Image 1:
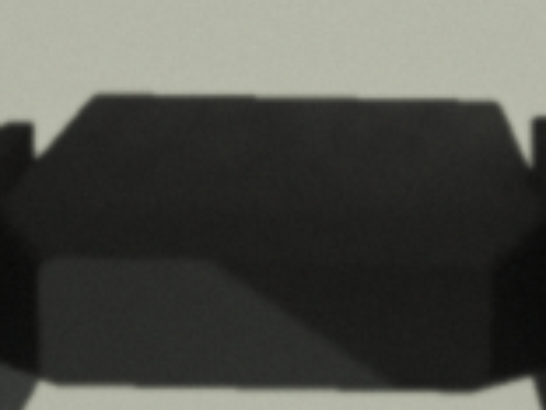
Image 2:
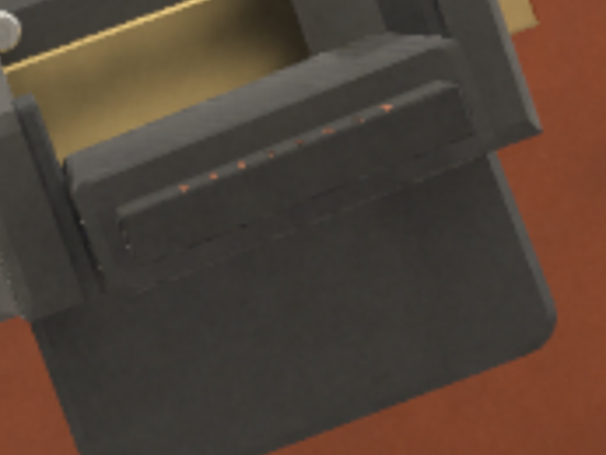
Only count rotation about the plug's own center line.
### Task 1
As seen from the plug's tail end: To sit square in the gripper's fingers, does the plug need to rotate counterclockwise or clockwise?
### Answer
counterclockwise
